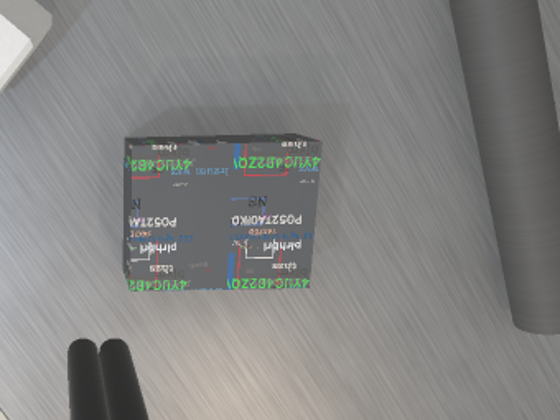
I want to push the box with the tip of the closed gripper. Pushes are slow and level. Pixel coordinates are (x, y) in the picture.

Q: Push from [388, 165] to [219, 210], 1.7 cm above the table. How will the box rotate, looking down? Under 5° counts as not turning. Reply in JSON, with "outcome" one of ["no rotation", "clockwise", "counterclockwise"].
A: {"outcome": "no rotation"}
